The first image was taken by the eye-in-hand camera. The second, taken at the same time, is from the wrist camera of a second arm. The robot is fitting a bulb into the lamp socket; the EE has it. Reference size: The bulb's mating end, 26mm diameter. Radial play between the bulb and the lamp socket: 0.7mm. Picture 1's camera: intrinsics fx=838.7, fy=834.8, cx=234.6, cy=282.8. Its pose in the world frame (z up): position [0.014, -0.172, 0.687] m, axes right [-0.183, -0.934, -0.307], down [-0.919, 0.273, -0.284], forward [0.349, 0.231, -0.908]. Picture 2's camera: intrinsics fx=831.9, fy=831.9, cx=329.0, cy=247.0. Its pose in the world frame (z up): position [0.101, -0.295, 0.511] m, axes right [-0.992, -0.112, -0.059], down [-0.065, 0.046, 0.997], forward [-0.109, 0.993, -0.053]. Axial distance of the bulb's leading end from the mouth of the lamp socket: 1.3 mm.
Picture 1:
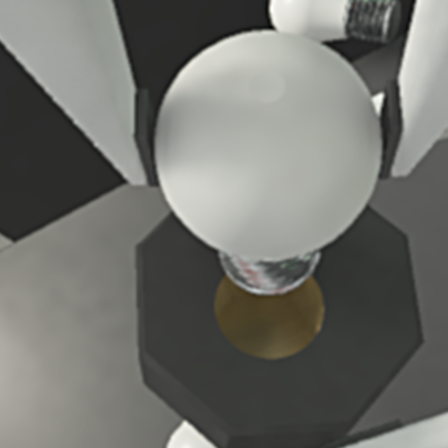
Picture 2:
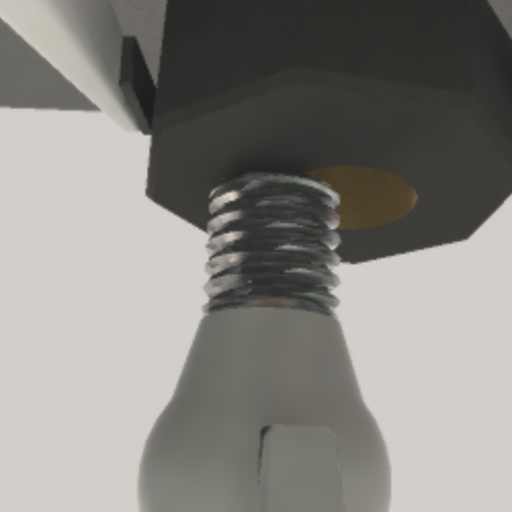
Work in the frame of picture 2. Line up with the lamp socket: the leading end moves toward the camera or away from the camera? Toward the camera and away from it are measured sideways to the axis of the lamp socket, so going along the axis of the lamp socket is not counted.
Away
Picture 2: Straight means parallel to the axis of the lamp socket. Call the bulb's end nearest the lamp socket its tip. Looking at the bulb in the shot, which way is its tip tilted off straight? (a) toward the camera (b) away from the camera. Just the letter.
a
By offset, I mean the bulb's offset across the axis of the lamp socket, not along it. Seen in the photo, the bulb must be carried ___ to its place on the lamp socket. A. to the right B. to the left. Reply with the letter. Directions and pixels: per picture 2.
A
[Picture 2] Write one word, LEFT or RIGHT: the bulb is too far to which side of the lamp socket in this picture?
LEFT
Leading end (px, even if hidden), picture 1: [268, 249]
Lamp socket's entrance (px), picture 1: [269, 305]
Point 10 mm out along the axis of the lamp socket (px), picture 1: [273, 291]
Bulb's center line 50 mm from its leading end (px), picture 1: [267, 157]
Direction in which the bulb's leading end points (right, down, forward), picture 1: [0.04, 0.33, 0.94]
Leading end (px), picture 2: [274, 194]
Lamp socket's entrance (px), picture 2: [347, 199]
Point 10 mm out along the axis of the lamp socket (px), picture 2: [347, 245]
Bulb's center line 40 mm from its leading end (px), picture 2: [268, 400]
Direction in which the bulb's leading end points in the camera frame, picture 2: [0.01, -0.95, 0.32]
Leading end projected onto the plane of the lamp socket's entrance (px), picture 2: [275, 188]
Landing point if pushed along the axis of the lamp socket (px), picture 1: [268, 251]
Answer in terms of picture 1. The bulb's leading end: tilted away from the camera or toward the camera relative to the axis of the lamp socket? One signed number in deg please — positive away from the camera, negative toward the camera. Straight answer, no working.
3
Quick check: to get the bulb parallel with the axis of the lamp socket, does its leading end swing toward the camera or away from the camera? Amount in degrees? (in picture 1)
Toward, 3°
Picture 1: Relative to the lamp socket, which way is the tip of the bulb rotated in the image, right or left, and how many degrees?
Right, 5 degrees
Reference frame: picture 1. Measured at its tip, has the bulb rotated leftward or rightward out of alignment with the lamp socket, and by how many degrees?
Rightward, 5°
